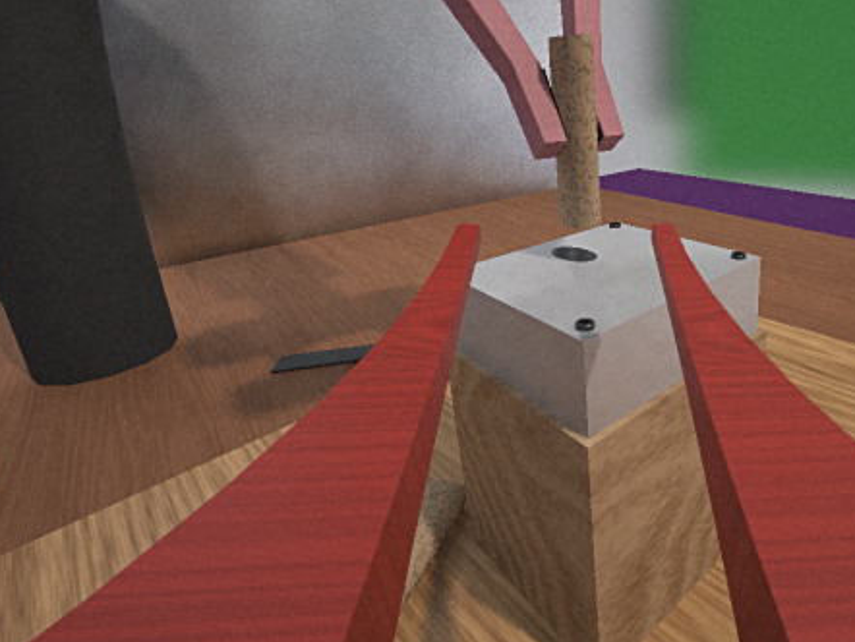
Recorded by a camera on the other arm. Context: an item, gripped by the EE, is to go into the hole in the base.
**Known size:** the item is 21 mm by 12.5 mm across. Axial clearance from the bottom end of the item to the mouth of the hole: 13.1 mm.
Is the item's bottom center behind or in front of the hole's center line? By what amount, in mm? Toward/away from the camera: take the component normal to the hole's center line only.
In front, 3.6 mm
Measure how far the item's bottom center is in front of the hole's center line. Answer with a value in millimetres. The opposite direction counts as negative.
3.6
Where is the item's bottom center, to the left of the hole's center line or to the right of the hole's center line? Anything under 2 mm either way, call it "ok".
Right
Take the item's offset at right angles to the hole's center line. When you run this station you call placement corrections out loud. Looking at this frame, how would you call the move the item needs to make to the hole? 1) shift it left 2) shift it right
1
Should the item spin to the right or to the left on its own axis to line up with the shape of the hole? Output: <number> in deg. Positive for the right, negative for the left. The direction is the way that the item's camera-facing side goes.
14
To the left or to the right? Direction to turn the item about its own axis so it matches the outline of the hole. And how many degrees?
Right, 14°
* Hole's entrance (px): [573, 254]
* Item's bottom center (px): [580, 221]
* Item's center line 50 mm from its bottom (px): [572, 74]
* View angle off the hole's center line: 71°
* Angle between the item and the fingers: 34°
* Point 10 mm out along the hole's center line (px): [572, 228]
